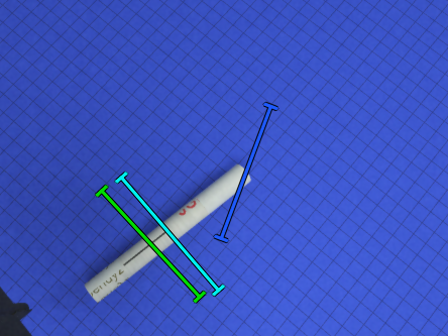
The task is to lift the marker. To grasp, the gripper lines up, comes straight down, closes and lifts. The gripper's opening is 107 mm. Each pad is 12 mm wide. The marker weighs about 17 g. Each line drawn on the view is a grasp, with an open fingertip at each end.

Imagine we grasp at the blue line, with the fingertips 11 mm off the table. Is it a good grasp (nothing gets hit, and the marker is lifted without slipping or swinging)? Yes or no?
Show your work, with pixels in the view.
Open fingertips: [221, 238] and [270, 106]
Way in: clear.
The fingers overlap it by 5 mm from their tips.
They only catch its edge, so the first finger pushes it aside.
Answer: No
